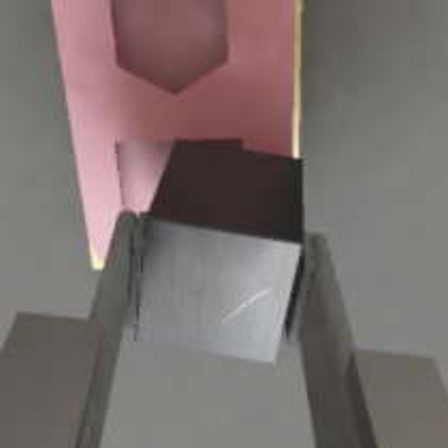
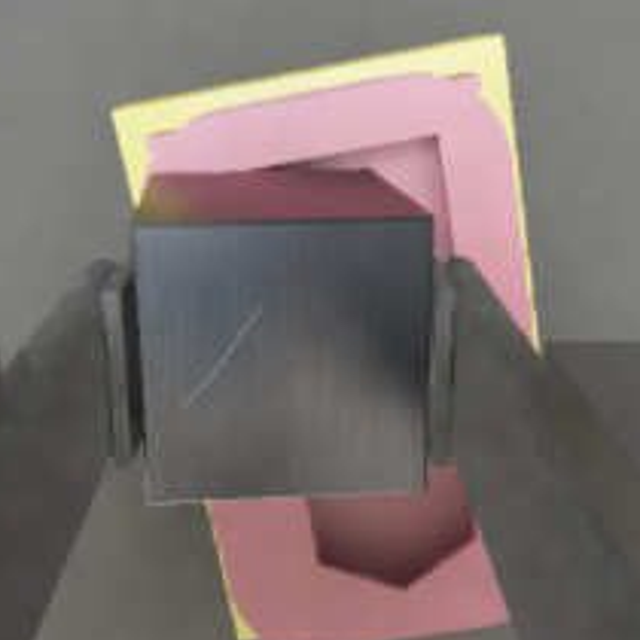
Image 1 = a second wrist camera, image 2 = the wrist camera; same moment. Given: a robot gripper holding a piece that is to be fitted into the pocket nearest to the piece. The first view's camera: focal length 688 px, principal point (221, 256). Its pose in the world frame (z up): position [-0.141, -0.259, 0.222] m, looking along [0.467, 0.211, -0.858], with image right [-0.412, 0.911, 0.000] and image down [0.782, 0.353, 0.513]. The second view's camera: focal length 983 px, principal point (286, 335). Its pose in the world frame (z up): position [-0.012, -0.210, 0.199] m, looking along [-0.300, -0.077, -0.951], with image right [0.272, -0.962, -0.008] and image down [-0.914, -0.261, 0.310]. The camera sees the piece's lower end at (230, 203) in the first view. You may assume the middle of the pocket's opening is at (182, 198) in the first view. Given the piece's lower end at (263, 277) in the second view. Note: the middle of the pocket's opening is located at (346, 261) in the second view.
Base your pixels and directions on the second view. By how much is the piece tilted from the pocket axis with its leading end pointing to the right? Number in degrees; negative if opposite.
-5

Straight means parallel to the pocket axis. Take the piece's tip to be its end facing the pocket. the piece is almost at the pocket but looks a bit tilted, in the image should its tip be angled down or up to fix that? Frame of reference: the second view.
its tip should be angled up.

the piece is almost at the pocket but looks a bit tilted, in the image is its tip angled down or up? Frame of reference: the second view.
its tip is angled down.

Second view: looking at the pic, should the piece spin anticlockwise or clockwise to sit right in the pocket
anticlockwise

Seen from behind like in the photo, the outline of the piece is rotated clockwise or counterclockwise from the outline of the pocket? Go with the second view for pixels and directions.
clockwise

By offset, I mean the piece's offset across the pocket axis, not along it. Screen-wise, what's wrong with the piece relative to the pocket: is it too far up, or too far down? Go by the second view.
It's too far down on the screen.

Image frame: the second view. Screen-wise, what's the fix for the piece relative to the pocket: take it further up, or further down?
Take it further up on the screen.

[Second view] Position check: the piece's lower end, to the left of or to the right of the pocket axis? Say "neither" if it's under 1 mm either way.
Left

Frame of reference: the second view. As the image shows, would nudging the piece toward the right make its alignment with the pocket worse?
No
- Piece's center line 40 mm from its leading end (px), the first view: (218, 273)
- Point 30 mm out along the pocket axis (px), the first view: (177, 245)
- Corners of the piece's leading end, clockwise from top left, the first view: (178, 139), (300, 159), (278, 262), (166, 244)
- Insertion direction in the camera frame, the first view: [0.00, -0.51, 0.86]
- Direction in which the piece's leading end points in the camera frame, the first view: [0.09, -0.52, 0.85]
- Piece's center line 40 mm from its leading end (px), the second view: (280, 343)
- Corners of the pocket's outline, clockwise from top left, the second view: (219, 175), (438, 133), (467, 342), (261, 378)
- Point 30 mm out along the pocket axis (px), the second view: (356, 308)
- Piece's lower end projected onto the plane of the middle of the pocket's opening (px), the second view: (263, 272)
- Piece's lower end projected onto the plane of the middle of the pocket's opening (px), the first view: (230, 198)

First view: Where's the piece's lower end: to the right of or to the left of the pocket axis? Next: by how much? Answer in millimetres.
Right, 15.0 mm

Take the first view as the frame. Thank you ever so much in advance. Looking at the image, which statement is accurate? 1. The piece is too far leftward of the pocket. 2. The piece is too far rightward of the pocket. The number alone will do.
2
